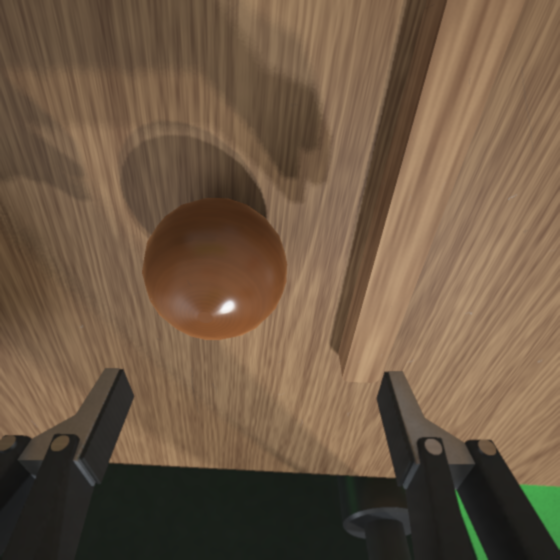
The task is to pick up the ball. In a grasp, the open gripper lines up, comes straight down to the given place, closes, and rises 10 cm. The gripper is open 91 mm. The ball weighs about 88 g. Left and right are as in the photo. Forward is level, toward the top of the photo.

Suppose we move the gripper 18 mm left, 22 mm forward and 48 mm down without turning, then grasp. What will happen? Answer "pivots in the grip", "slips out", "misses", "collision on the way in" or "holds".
holds

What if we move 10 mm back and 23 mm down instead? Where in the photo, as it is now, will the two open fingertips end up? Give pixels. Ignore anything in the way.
(153, 352) and (364, 354)

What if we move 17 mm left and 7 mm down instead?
(90, 367) and (330, 369)
